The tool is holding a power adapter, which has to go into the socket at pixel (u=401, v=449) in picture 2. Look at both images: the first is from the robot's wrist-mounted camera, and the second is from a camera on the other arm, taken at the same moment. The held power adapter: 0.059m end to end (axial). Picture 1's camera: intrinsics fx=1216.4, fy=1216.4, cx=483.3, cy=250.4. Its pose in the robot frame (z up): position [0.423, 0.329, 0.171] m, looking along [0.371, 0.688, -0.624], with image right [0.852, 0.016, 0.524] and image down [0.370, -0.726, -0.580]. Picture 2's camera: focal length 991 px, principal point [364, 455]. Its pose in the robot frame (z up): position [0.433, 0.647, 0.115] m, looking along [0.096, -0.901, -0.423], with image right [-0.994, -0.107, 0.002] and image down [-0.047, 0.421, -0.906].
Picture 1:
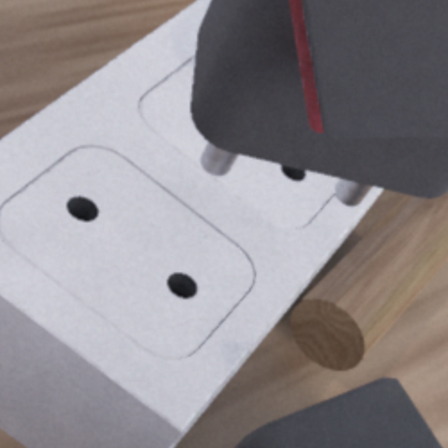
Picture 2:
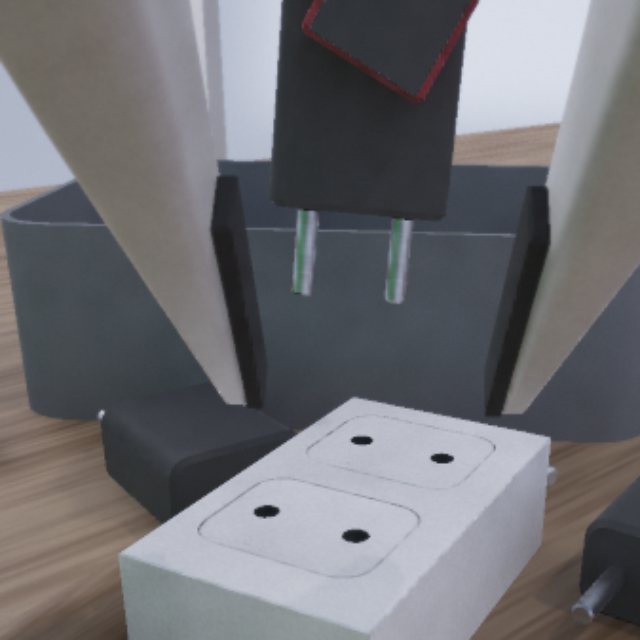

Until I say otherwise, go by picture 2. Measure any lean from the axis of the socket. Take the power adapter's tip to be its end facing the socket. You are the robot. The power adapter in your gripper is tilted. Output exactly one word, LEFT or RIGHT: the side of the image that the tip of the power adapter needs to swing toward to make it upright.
RIGHT
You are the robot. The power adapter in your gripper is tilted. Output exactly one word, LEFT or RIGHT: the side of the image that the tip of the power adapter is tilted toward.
LEFT
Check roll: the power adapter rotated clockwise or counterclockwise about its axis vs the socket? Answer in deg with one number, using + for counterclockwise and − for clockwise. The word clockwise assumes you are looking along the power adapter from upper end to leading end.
31
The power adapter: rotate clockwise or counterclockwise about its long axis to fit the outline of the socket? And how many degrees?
Clockwise, 31°
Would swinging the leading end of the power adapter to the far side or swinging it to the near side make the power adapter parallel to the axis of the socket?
Far side
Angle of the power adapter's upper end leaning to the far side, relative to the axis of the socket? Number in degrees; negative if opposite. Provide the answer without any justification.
10
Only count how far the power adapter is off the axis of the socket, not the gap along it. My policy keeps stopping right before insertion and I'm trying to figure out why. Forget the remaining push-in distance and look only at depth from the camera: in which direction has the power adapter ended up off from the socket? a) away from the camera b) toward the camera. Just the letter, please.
a
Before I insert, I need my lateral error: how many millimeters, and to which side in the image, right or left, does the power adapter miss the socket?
11.2 mm, left
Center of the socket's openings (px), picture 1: [132, 247]
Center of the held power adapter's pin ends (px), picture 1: [282, 180]
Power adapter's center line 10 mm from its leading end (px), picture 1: [307, 141]
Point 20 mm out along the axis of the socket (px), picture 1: [180, 166]
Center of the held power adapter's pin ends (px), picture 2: [348, 298]
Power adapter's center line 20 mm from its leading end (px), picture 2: [357, 198]
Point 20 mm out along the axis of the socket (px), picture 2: [402, 359]
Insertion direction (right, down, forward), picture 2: [0.00, 0.91, 0.42]
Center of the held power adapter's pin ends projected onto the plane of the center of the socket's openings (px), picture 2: [349, 435]
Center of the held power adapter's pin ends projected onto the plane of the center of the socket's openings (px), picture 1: [198, 303]
